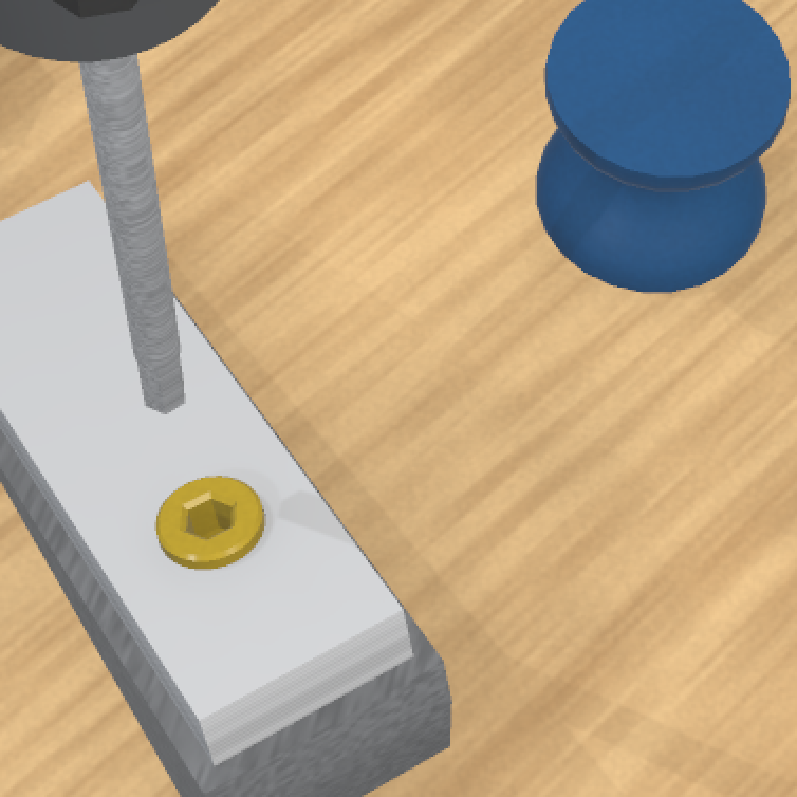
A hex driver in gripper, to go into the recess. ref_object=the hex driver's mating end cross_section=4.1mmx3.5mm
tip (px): (164, 395)
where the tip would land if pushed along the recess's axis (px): (193, 489)
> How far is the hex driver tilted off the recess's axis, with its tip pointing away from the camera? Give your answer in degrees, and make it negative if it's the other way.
19.0
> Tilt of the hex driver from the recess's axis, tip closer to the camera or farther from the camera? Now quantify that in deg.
19.0° farther
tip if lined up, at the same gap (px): (180, 421)
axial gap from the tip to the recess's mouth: 14 mm
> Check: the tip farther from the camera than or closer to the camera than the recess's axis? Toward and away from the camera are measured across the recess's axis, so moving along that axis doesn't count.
farther
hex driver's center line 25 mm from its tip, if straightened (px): (106, 200)
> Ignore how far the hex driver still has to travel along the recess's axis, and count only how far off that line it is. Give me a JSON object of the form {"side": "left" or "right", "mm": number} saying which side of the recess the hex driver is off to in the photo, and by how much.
{"side": "left", "mm": 1}
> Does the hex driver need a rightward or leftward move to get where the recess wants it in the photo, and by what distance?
Rightward, 1 mm
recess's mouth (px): (208, 515)
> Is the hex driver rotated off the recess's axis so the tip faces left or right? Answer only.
left
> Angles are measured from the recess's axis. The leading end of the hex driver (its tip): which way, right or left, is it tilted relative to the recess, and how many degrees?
Left, 2.9°
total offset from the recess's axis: 4 mm
